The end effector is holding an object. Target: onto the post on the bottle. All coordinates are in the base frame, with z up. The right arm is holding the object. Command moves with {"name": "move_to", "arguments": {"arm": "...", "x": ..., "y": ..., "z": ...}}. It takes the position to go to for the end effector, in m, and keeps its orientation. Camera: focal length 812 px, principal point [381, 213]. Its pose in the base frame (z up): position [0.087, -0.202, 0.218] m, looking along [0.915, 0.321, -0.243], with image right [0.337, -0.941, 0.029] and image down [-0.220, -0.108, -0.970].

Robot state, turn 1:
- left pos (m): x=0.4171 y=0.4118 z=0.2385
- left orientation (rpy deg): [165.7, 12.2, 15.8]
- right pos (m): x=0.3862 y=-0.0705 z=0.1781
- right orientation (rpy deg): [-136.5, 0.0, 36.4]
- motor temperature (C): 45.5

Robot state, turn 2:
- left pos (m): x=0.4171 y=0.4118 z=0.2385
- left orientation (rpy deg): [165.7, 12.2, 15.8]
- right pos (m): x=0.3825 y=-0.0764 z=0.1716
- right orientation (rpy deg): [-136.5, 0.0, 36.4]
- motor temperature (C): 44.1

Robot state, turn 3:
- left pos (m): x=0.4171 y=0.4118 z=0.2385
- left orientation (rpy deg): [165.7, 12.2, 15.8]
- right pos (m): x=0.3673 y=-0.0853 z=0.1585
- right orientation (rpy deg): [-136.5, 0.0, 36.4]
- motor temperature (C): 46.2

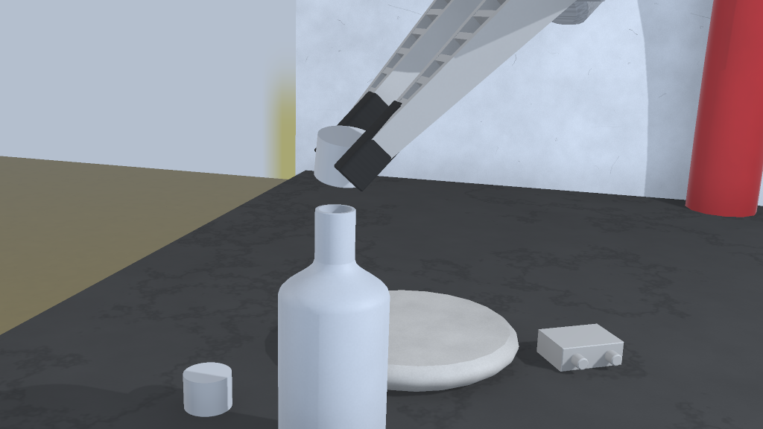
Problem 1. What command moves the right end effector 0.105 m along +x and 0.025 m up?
{"name": "move_to", "arguments": {"arm": "right", "x": 0.4723, "y": -0.0853, "z": 0.1835}}
